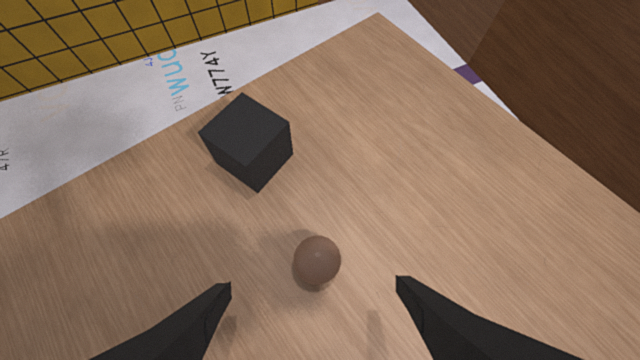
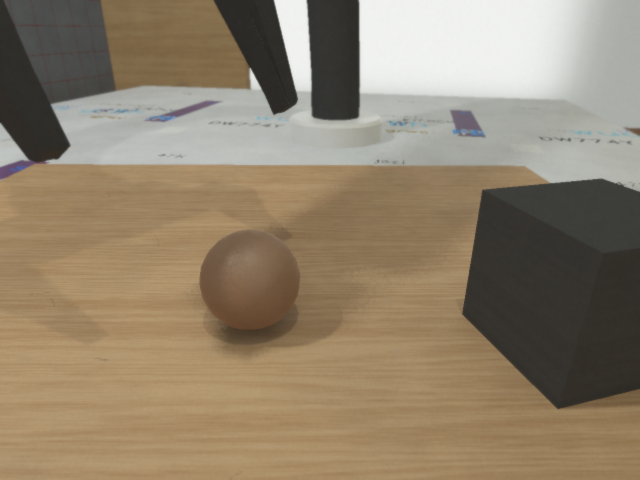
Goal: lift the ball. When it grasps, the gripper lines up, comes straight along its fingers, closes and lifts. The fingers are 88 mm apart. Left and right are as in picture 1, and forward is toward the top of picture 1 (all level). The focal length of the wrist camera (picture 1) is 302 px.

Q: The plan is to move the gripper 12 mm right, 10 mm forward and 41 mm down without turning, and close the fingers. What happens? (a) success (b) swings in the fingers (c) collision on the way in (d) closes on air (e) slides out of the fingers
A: e
